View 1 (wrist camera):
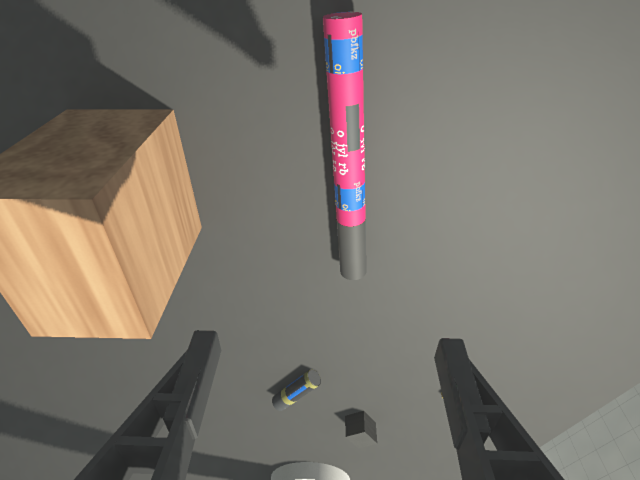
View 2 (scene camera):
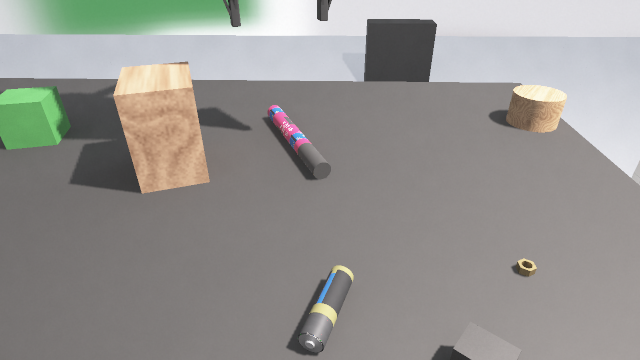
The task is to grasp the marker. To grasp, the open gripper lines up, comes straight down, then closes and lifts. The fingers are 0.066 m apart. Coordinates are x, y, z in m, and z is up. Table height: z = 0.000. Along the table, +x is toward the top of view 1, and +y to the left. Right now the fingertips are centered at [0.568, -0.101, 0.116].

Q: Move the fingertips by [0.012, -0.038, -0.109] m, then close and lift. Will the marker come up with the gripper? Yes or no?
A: No

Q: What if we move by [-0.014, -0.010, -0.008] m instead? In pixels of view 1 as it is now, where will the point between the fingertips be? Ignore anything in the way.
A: [357, 350]

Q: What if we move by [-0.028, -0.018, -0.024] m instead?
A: [373, 340]

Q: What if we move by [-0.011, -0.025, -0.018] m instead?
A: [397, 324]
